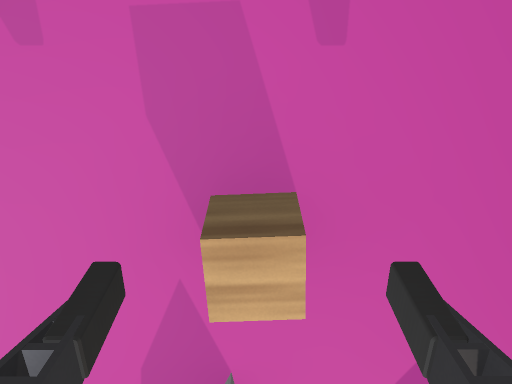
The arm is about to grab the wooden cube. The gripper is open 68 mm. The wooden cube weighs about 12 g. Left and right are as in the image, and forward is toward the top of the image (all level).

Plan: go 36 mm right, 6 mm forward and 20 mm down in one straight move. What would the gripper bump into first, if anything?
The wooden cube
